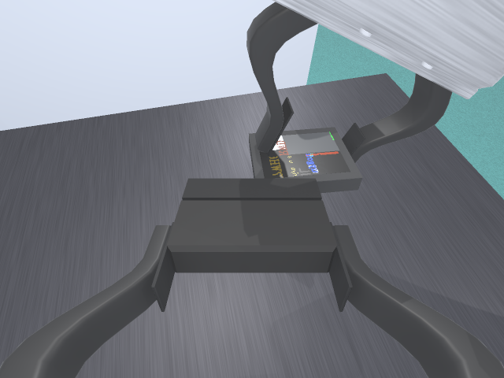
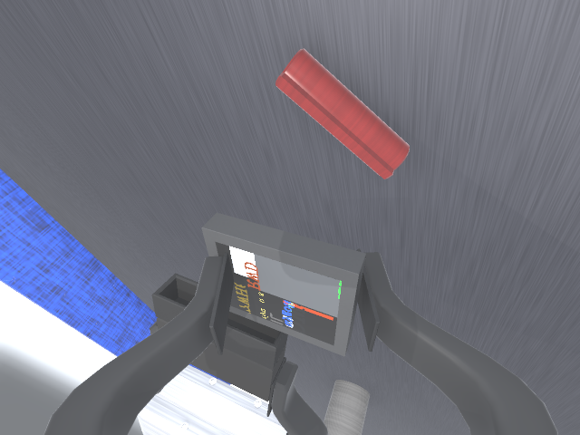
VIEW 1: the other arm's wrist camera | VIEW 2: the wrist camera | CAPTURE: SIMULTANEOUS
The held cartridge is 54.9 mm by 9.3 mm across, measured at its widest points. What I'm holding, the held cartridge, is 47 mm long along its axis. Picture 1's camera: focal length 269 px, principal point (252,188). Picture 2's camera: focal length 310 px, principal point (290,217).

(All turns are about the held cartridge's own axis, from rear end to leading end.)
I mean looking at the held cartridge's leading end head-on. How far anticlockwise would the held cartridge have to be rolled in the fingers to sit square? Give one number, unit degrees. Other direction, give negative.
-25
